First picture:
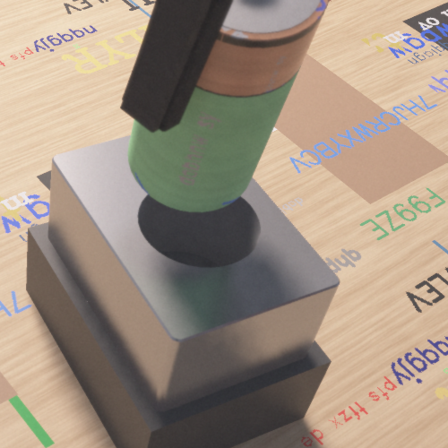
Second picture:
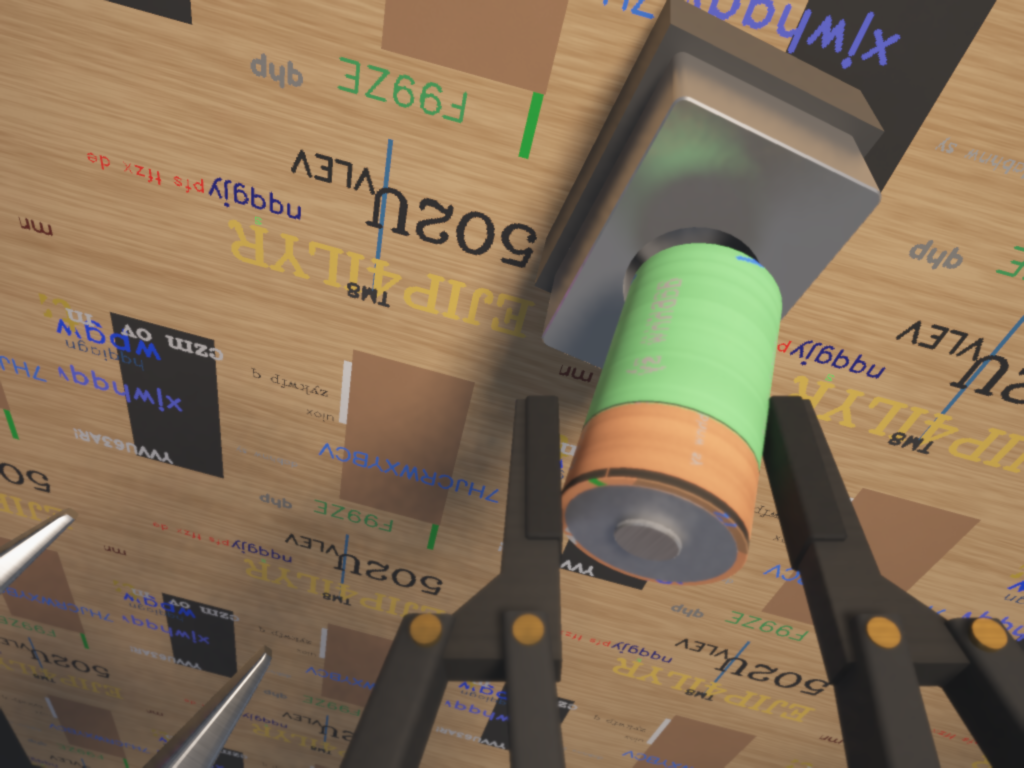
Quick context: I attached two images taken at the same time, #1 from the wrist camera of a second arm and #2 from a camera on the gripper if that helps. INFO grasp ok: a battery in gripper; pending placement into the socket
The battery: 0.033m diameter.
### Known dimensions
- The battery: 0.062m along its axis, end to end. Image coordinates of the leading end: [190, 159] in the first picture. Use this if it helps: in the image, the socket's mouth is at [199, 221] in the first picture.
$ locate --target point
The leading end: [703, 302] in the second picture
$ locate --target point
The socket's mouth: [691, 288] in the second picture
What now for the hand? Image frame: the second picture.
Swing the battery's rear end 11 degrees right and 7 degrees toward the camera, pivoting on its leading end. Shift the battery 2 mm left and 7 mm away from the camera. Then guide it straight in.
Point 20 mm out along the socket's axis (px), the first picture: [212, 165]
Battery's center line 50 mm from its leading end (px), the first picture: [235, 16]
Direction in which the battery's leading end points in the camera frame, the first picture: [-0.08, 0.43, 0.90]
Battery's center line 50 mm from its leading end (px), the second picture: [660, 485]
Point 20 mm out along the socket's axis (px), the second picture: [694, 336]
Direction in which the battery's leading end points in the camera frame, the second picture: [0.31, -0.73, 0.61]
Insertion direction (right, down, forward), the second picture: [0.16, -0.64, 0.75]
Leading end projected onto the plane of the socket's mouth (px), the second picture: [700, 263]
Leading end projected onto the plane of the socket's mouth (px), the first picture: [180, 206]
